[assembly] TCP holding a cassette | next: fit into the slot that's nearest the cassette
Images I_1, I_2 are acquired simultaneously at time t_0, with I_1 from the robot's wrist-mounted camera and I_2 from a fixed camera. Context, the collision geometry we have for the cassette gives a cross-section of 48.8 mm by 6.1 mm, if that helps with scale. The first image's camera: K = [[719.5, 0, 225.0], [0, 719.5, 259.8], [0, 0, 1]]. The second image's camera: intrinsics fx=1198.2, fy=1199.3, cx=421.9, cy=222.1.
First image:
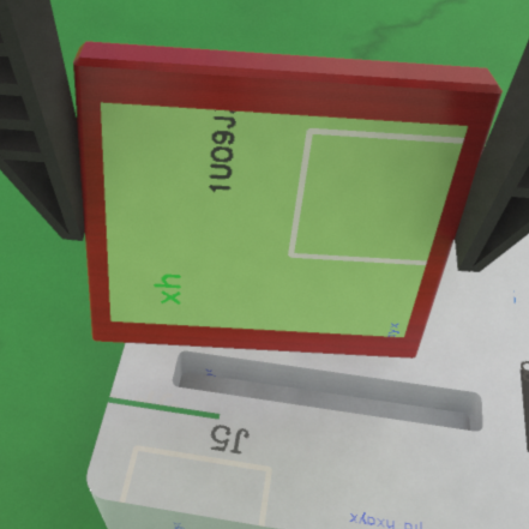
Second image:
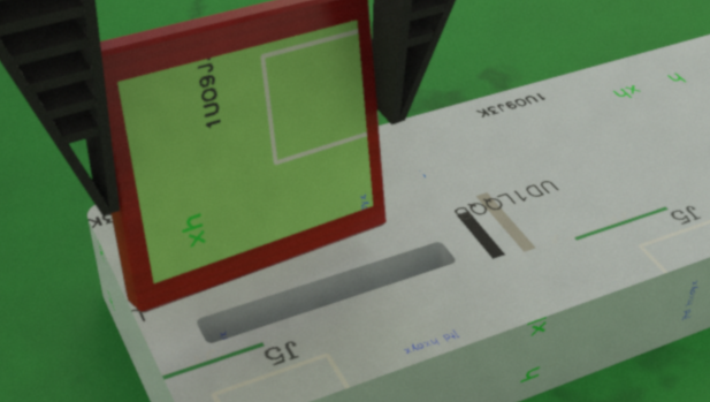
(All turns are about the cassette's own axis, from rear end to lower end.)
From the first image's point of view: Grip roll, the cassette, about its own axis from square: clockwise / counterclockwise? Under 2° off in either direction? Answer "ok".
counterclockwise
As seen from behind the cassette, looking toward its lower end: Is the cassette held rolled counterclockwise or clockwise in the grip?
counterclockwise
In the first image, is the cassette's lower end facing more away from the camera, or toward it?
away
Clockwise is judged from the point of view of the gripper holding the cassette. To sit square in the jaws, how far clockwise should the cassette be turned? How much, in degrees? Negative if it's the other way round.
5
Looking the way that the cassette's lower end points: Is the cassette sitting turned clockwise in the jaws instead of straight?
no
